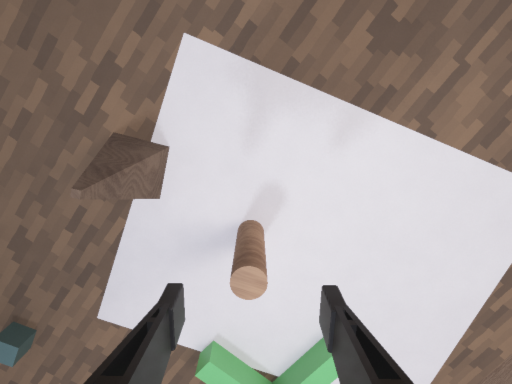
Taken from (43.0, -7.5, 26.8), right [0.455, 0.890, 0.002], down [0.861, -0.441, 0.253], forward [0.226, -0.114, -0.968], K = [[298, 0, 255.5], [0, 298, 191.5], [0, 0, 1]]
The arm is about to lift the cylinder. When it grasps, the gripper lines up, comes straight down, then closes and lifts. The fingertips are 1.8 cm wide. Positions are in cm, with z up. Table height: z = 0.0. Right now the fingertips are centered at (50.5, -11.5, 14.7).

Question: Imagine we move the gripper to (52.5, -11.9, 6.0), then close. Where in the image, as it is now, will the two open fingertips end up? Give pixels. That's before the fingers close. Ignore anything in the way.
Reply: (219, 254) and (301, 256)

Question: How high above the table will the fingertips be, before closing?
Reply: 6.0 cm

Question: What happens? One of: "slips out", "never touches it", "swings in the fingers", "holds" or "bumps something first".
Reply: holds

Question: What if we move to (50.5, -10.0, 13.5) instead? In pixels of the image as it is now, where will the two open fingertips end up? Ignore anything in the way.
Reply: (216, 275) and (343, 277)

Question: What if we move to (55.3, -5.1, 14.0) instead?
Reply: (346, 316) and (472, 318)
